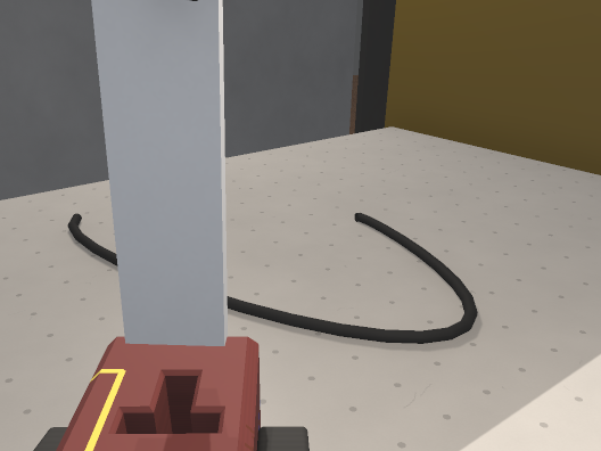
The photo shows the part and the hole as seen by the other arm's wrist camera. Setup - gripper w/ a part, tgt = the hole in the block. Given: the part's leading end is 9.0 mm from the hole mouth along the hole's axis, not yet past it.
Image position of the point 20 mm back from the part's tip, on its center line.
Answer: [177, 196]

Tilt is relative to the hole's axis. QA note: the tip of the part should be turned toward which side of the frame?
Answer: Right

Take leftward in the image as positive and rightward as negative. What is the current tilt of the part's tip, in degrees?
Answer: 3°

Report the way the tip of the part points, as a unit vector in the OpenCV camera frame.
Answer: [-0.03, 0.91, 0.41]

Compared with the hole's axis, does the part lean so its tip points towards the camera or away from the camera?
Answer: Towards

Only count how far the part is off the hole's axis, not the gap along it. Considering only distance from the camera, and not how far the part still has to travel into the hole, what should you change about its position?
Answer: Move it closer to the camera

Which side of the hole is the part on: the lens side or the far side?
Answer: the far side

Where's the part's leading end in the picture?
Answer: [183, 325]

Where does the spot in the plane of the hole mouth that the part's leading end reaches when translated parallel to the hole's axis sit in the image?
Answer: [188, 372]

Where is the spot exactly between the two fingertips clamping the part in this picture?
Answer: [170, 8]

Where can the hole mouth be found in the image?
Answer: [174, 399]

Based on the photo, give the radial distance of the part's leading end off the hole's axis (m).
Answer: 0.007
